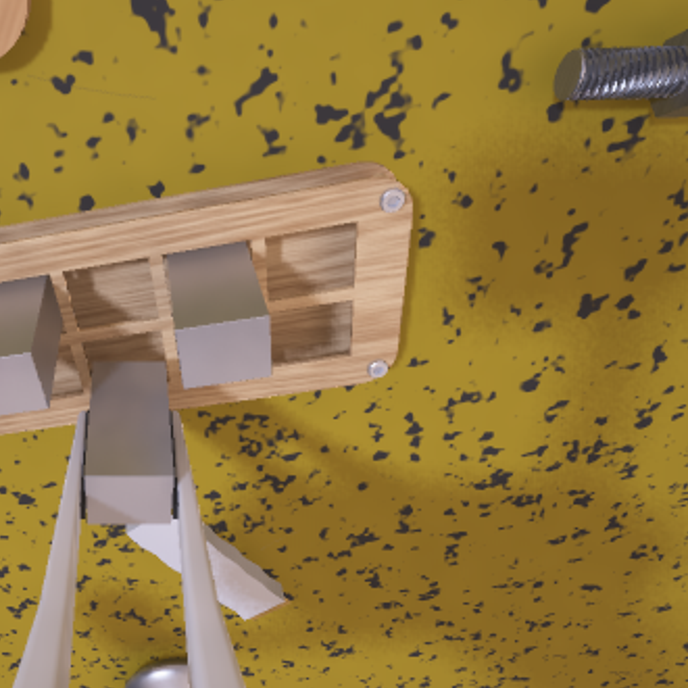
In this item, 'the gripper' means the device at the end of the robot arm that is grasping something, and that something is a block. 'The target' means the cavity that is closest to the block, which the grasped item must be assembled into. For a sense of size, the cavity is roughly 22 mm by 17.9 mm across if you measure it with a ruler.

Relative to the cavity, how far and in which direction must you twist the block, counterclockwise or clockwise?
Twist it 10° counterclockwise.

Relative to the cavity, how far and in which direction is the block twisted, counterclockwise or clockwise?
It's twisted 10° clockwise.

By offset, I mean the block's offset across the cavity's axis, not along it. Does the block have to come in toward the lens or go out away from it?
in
